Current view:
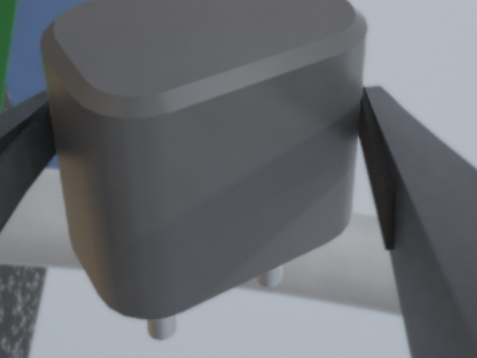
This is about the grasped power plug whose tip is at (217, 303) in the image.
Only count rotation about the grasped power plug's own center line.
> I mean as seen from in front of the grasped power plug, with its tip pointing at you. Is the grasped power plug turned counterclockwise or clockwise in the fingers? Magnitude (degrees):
clockwise, 32 deg
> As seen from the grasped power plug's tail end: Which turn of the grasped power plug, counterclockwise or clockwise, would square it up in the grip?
clockwise
